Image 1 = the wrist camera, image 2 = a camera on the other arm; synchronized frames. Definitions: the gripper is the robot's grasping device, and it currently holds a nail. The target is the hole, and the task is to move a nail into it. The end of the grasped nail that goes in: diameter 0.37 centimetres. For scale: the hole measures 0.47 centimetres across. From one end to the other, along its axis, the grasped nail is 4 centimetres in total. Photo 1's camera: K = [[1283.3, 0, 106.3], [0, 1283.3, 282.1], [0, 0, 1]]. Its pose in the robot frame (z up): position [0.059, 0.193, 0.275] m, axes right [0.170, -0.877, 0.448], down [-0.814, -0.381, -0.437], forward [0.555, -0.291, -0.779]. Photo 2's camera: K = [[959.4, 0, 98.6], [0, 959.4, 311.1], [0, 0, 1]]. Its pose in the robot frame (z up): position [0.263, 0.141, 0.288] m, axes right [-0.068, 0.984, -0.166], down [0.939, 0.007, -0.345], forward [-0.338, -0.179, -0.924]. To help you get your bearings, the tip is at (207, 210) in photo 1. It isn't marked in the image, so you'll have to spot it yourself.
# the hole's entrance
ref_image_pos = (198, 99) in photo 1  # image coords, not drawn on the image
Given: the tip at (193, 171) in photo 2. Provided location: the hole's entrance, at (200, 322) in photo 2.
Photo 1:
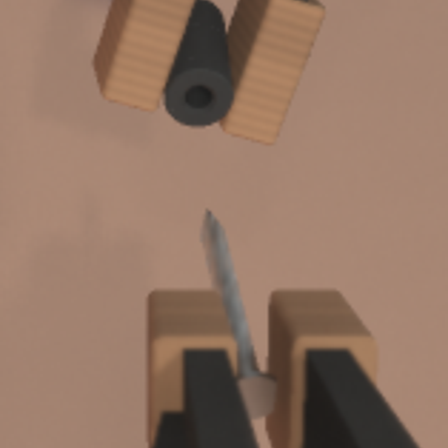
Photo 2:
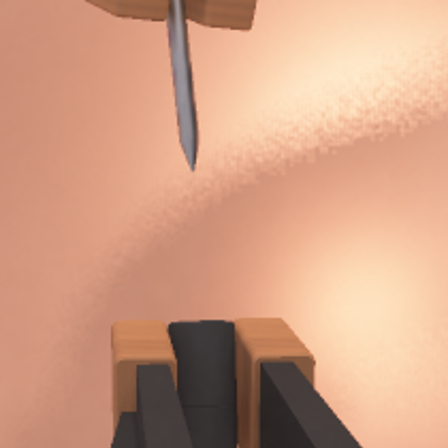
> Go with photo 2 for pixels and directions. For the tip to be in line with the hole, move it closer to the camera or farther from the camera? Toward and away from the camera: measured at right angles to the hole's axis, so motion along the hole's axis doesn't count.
Closer
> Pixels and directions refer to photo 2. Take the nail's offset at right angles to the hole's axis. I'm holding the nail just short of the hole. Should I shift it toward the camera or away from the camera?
I should shift it toward the camera.
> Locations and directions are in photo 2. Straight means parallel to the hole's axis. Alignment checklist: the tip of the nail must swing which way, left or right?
left
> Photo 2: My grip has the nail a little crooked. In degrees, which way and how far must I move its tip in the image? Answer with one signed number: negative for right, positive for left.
4.7°
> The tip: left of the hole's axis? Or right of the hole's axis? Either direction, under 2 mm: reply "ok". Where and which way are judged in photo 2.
ok
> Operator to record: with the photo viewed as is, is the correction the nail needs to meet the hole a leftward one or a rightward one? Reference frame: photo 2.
Rightward
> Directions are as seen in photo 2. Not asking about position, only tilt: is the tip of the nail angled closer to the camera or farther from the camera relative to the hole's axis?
Farther
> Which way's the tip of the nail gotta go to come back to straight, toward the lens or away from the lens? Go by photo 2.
Toward
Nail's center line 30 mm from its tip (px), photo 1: (239, 347)
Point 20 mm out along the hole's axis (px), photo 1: (205, 171)
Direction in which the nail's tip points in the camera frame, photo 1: [-0.09, -0.66, 0.74]
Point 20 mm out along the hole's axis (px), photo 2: (198, 210)
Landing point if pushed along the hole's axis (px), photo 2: (196, 322)
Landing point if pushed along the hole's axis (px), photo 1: (198, 108)
